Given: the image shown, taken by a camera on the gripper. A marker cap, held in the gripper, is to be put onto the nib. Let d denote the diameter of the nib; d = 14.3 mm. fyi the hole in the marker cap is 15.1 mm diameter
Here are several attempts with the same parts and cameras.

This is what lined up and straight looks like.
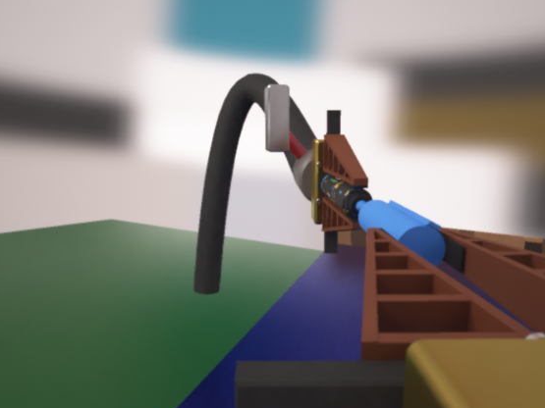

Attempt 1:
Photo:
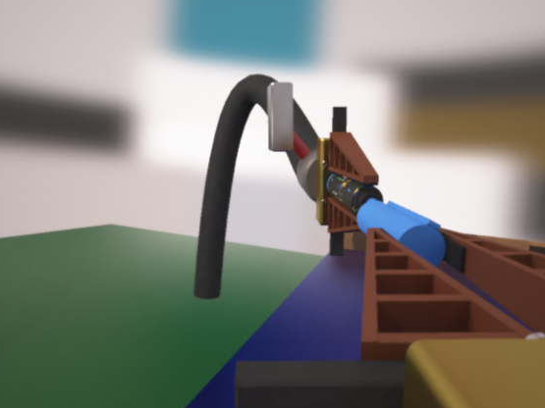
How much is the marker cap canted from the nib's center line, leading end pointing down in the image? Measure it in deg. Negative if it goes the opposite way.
0
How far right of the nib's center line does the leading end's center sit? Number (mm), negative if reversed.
-3.9
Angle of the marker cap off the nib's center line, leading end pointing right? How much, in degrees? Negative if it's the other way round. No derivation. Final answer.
-1
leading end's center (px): [374, 217]

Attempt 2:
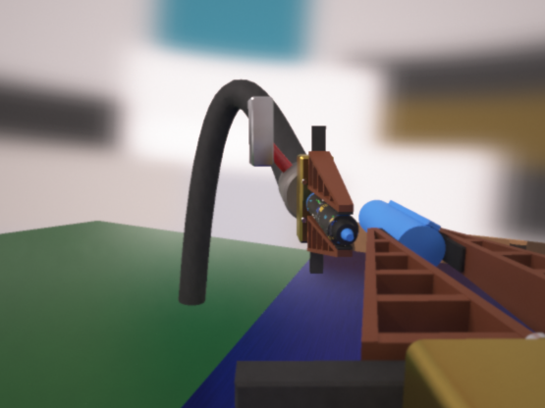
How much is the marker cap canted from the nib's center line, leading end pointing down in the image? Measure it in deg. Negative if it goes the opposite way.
0
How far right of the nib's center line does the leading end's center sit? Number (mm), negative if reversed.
11.3
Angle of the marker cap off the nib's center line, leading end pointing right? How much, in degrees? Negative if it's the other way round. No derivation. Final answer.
2
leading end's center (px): [375, 216]

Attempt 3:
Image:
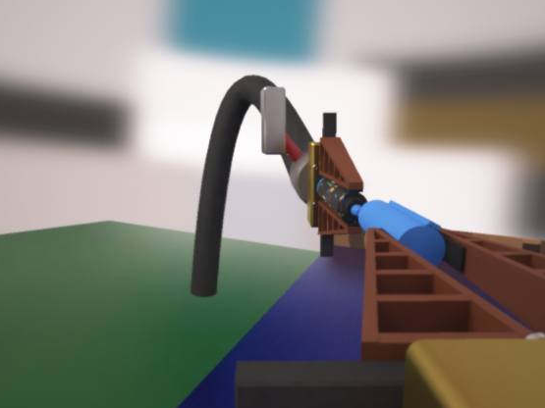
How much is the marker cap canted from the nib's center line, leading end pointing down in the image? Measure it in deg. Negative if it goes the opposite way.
0
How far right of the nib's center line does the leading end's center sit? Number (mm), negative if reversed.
3.5
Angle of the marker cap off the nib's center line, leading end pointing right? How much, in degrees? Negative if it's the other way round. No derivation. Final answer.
0
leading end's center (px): [375, 216]
